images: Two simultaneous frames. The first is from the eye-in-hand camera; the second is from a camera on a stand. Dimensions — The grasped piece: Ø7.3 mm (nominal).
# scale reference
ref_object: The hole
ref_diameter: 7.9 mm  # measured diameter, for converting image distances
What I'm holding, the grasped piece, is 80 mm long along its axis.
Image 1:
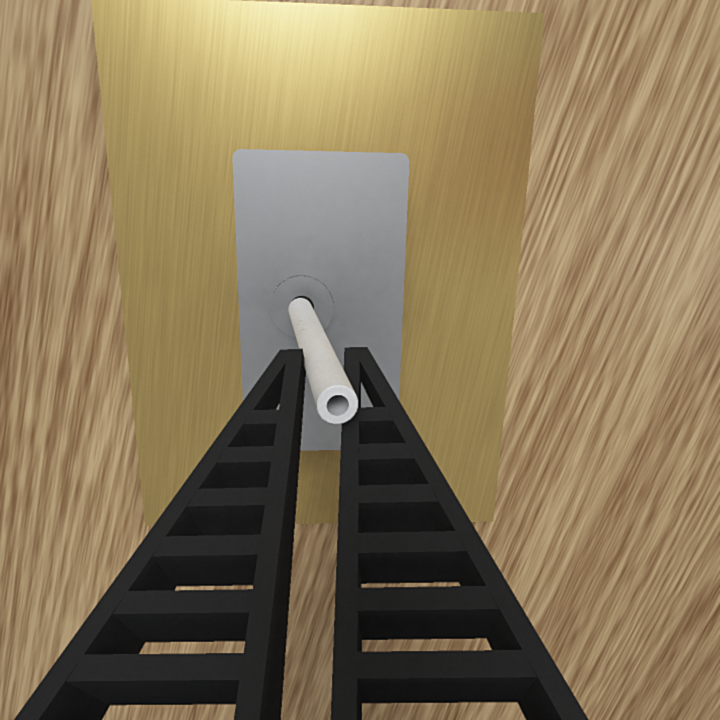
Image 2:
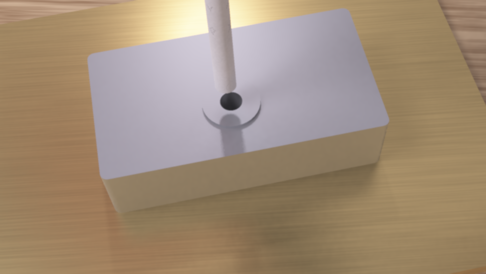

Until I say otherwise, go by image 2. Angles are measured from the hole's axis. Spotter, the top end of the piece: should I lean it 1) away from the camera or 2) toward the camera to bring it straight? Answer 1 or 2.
2

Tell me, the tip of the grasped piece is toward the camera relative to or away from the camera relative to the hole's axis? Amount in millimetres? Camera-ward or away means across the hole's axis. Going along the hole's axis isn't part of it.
0 mm

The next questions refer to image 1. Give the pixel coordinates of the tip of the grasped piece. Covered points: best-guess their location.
(300,309)

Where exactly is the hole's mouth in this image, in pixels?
(302,307)

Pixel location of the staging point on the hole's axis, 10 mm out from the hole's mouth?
(300,314)

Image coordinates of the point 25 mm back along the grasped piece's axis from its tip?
(307,329)

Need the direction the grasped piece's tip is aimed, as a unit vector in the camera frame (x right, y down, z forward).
[-0.18, -0.29, 0.94]

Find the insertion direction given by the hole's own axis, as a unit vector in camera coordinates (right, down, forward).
[-0.05, -0.29, 0.96]

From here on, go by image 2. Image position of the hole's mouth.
(231,101)

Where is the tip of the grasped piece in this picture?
(225,85)

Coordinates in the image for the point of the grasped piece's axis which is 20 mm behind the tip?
(221,42)

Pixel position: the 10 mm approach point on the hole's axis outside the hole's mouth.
(229,84)

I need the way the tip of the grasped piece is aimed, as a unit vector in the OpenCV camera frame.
[0.05, 0.62, 0.78]

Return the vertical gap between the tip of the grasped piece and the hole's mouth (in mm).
10

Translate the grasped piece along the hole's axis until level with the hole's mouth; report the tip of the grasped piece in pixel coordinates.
(227,102)

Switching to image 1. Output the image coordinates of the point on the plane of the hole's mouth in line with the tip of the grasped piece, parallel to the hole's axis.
(301,303)

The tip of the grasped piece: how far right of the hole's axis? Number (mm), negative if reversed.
0
